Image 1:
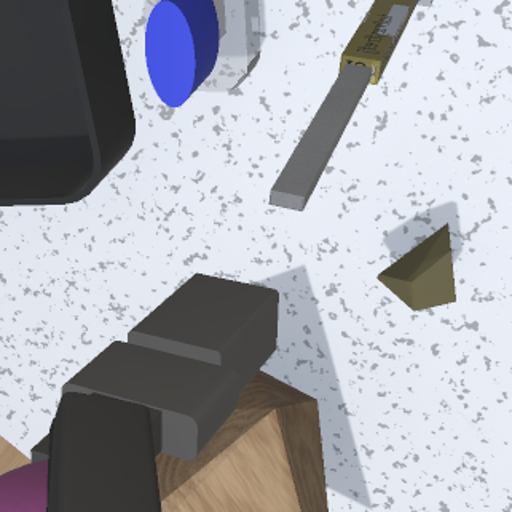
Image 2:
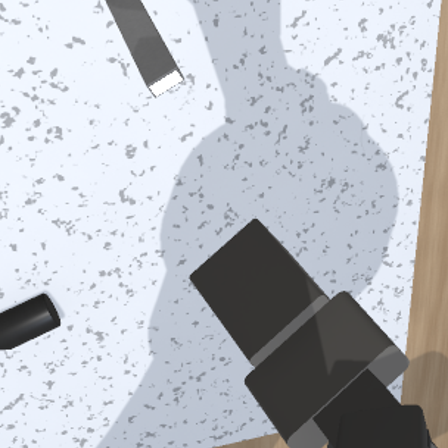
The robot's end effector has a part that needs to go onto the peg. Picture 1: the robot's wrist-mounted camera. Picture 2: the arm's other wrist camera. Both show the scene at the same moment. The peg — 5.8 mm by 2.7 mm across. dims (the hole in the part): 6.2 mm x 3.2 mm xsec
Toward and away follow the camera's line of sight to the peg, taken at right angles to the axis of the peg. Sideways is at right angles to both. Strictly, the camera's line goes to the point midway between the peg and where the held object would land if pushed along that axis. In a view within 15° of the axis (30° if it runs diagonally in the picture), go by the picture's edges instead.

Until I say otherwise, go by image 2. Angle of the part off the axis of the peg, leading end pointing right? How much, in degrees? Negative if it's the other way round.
-8
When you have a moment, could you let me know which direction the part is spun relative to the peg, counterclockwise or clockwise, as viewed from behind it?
Counterclockwise
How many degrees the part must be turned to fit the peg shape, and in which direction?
6° clockwise
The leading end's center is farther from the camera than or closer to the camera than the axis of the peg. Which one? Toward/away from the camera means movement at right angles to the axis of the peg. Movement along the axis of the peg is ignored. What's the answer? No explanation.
farther
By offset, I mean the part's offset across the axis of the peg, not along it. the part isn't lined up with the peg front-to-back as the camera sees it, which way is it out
back, away from the camera
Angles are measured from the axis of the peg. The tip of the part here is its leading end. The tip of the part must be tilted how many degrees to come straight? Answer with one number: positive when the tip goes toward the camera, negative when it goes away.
-4°
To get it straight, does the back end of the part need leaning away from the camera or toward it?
Toward the camera
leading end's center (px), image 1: (235, 311)
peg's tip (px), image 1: (286, 201)
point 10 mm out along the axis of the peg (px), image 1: (271, 228)
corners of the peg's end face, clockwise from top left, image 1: (270, 190), (304, 197), (302, 212), (268, 205)
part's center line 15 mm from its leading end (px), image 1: (186, 360)
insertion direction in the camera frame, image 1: [0.37, -0.40, 0.84]
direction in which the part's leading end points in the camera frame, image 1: [0.48, -0.29, 0.83]
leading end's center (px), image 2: (238, 263)
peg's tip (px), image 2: (166, 83)
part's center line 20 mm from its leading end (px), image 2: (308, 350)
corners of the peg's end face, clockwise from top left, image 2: (146, 86), (176, 67), (185, 80), (155, 99)
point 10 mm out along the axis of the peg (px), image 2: (179, 109)
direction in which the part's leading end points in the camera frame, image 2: [-0.54, -0.49, 0.69]
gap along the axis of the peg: 44 mm
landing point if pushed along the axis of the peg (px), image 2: (168, 119)
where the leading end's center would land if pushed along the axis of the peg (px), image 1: (309, 174)
